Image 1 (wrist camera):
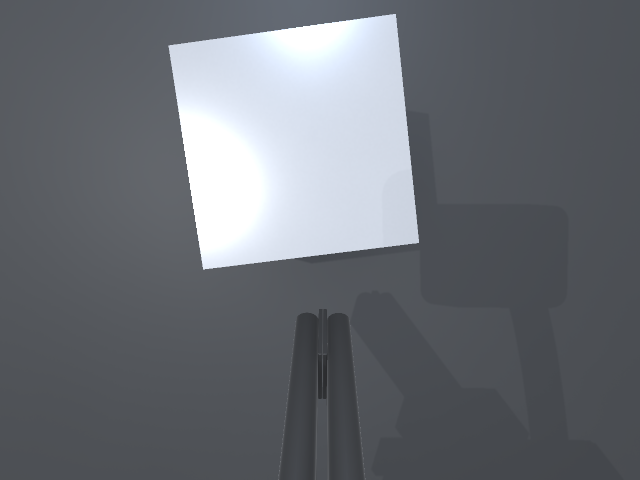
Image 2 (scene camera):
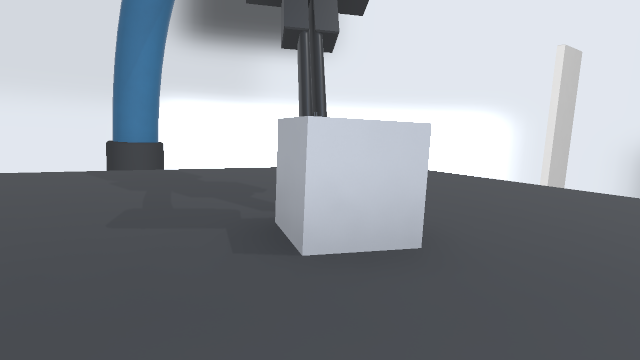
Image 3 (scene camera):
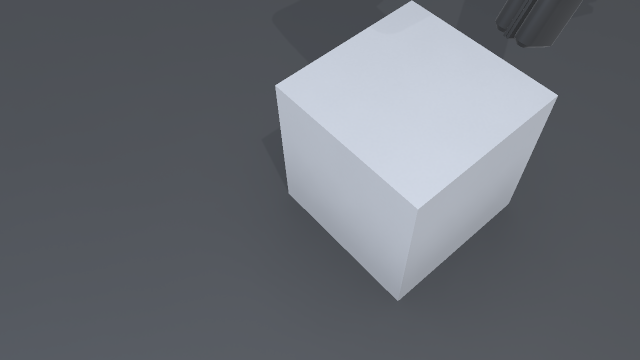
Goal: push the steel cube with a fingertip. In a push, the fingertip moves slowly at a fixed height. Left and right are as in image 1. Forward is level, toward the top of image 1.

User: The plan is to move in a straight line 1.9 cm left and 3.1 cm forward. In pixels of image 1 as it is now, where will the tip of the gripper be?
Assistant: (260, 231)

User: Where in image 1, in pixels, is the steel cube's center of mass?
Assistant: (303, 165)

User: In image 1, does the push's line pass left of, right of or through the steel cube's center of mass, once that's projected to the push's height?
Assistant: Left of it

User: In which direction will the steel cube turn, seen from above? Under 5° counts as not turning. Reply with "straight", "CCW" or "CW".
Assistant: CW

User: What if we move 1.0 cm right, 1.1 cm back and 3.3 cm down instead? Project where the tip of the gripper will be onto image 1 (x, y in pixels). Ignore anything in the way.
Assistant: (345, 327)

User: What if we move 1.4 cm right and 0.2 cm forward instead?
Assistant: (369, 324)
